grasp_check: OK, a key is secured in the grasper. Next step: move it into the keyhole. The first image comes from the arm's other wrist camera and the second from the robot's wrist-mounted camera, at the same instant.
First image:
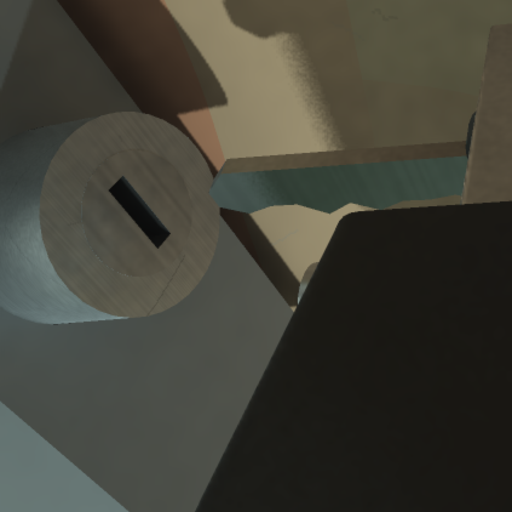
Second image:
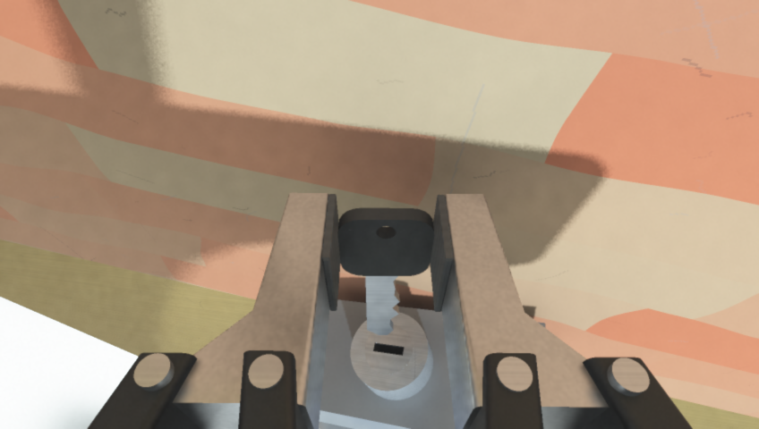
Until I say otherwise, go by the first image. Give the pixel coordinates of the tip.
(217, 192)
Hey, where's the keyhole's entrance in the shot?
(140, 212)
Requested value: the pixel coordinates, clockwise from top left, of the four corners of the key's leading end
(214, 178), (225, 192), (219, 207), (208, 193)
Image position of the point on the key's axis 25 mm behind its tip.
(427, 177)
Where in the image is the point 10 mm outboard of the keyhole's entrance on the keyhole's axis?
(205, 203)
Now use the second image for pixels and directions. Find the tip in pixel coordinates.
(382, 331)
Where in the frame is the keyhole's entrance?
(388, 349)
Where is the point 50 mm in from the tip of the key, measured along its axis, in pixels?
(386, 215)
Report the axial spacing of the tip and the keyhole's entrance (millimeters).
10.3 mm
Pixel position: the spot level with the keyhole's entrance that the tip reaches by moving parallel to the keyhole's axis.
(389, 342)
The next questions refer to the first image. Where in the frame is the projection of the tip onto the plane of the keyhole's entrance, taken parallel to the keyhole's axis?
(150, 202)
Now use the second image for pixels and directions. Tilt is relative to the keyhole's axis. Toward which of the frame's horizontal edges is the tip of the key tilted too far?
Toward the bottom edge
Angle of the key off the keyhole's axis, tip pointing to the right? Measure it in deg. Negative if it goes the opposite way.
-13
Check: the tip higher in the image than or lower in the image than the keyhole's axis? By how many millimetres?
Higher, 1.9 mm
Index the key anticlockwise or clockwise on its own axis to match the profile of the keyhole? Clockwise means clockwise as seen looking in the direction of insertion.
Clockwise
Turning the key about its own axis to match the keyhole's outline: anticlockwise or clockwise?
Clockwise
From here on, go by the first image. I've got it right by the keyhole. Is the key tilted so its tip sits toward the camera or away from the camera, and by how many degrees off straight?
Tip toward the camera, 14°
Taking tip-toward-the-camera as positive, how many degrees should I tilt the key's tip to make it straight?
-14 degrees
